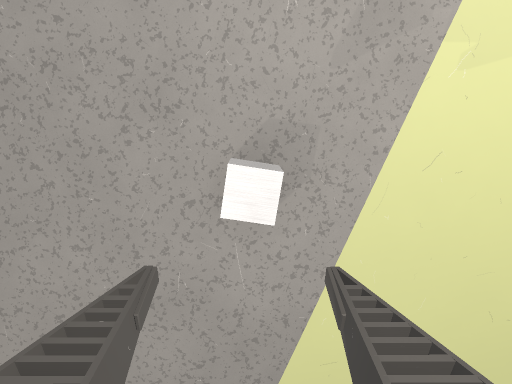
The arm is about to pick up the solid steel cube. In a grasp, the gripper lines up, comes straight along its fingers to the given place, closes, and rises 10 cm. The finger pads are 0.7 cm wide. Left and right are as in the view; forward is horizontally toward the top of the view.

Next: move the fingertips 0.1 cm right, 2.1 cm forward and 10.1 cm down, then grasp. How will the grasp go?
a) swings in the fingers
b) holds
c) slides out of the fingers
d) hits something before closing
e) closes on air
b
